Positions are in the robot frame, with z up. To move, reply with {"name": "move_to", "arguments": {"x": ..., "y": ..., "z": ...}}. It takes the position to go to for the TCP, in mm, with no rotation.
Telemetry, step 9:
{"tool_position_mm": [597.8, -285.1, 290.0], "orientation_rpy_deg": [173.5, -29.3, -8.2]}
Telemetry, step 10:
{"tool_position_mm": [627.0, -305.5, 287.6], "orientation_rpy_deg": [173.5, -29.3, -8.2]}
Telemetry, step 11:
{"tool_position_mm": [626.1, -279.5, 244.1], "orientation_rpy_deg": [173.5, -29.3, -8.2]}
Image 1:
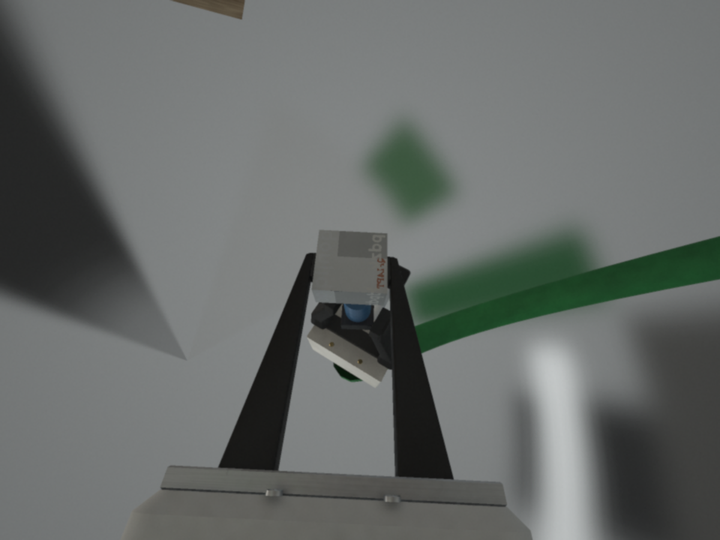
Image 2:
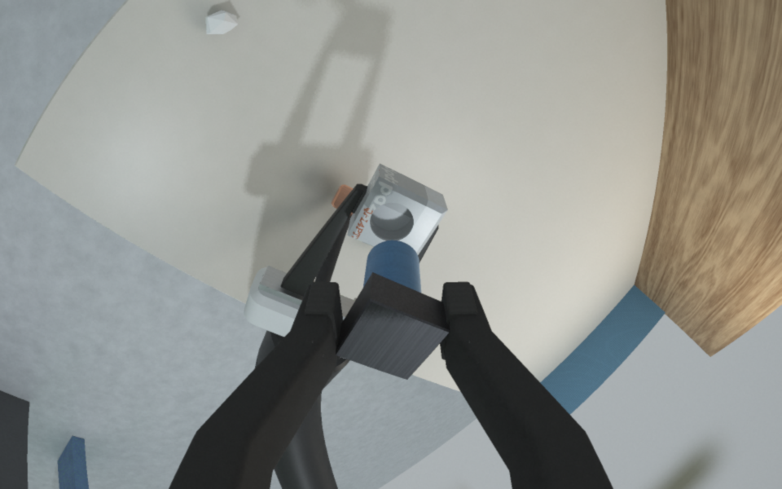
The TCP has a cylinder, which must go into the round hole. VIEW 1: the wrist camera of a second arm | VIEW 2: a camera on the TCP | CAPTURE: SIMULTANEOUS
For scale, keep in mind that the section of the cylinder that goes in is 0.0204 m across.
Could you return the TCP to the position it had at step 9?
{"name": "move_to", "arguments": {"x": 597.8, "y": -285.1, "z": 290.0}}
